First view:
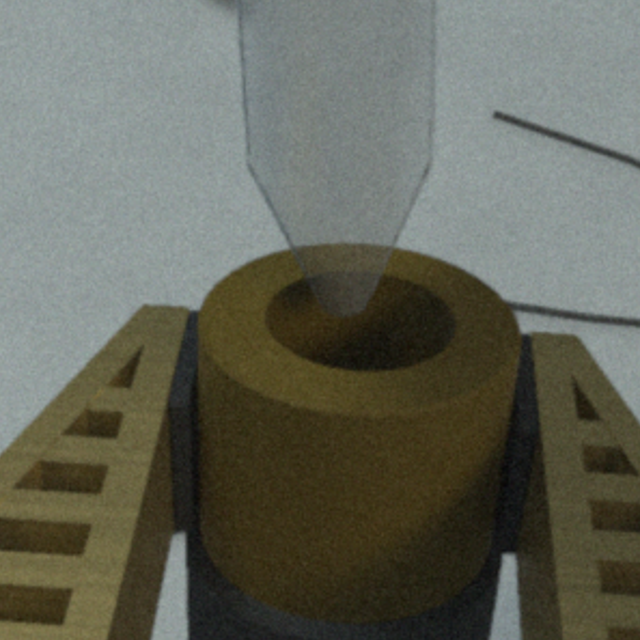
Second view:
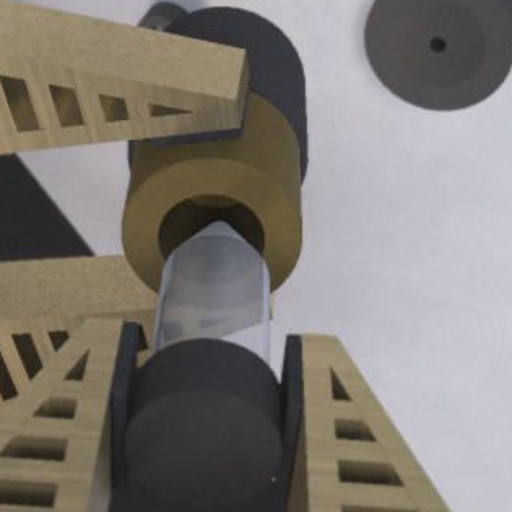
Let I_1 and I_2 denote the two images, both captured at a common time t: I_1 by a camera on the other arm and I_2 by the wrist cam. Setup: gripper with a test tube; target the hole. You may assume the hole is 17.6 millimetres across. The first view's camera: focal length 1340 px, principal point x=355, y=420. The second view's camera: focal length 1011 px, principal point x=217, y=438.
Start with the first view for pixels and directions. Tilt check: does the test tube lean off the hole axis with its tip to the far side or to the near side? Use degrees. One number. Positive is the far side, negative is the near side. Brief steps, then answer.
Tip at x=344, y=305
20 mm back along its center line: x=338, y=98
If it were straight, that would be at x=356, y=99
The difference has a component of 1.3 px to the far side
At about 4.66 px/mm, that's 1.3 / 4.66 = 0.3 mm
Its back end leans asin(0.3 / 20) = 1° that way, so its tip points to the near side
So: -1
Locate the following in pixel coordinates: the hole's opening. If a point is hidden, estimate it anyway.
x=360, y=318
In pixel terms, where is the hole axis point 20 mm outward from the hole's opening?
x=375, y=112
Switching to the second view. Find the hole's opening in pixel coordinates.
x=211, y=240
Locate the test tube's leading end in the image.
x=219, y=232
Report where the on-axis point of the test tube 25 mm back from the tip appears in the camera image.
x=212, y=321
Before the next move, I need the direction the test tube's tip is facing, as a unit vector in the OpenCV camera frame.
[0.04, -0.66, 0.75]
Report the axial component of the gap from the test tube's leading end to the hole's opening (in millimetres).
0.3
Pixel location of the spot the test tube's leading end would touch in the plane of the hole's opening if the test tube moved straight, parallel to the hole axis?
x=219, y=231
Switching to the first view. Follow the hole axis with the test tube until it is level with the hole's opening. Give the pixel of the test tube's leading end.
x=343, y=308
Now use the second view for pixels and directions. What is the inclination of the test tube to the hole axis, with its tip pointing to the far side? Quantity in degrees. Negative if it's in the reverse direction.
4
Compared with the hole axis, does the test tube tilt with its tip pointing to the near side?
no
